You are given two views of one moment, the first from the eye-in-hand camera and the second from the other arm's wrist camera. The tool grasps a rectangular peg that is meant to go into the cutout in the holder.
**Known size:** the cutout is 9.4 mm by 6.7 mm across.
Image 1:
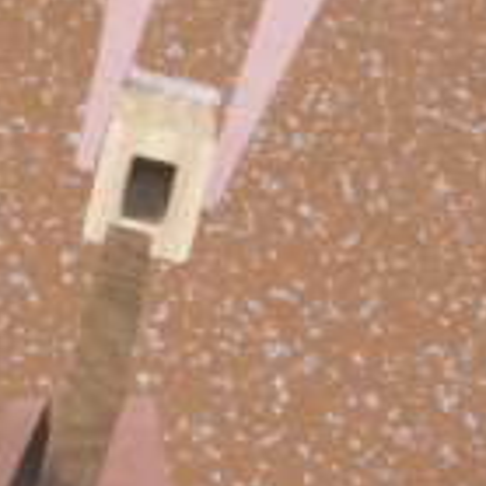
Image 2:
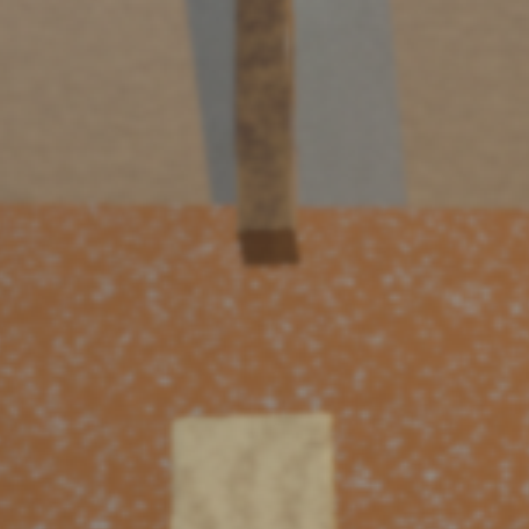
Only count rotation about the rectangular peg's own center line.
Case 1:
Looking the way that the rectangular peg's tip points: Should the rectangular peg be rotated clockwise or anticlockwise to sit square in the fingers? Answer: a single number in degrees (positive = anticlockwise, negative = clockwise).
17.9

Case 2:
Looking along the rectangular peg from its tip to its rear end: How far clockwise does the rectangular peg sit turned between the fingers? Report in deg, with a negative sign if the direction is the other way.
-17.9

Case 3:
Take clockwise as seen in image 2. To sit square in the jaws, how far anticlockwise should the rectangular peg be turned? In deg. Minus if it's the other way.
-17.9

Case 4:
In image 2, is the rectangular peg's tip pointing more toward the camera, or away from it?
toward
